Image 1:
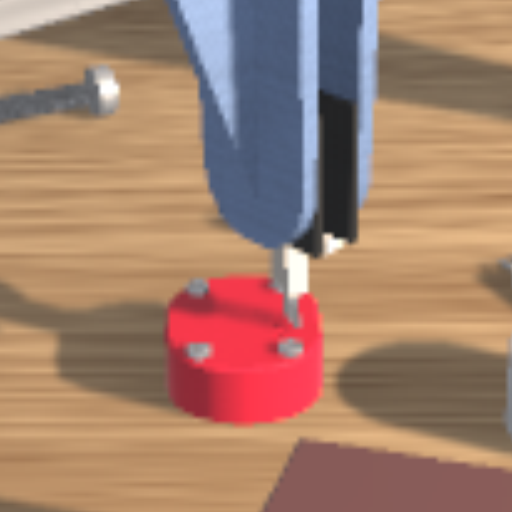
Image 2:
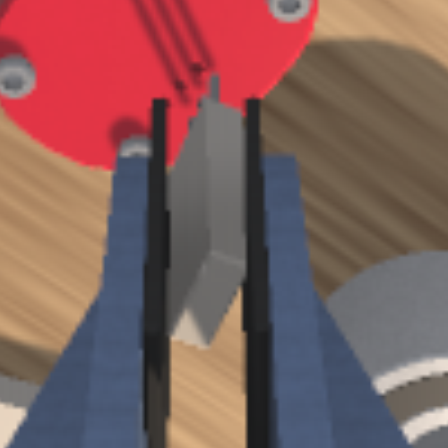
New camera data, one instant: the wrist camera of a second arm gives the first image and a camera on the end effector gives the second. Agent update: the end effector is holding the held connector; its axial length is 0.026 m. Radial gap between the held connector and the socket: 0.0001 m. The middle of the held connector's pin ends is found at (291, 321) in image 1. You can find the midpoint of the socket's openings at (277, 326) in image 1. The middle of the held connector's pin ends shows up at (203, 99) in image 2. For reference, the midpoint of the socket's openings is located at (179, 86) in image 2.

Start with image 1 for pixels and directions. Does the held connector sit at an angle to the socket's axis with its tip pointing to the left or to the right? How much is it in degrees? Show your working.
Tip at (291, 321)
10 mm back along its center line: (289, 265)
If it were straight, that would be at (291, 266)
The difference has a component of 2.3 px to the left
At about 6.22 px/mm, that's 2.3 / 6.22 = 0.4 mm
Its rear end leans asin(0.4 / 10) = 2° that way, so its tip points to the right
=> Right, 2°
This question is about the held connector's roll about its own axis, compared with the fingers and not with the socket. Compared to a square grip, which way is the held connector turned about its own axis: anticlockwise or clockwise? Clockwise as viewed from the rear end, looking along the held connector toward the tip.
Clockwise
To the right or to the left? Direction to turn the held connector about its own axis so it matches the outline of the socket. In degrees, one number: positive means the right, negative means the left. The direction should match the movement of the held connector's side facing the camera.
-16
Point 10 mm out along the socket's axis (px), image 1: (277, 271)
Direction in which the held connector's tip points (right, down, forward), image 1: [0.10, 0.91, 0.40]
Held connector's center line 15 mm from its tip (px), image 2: (206, 204)
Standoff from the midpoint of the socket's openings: 0.5 mm
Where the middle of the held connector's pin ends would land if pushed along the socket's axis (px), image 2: (203, 95)
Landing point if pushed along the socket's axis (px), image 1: (291, 324)
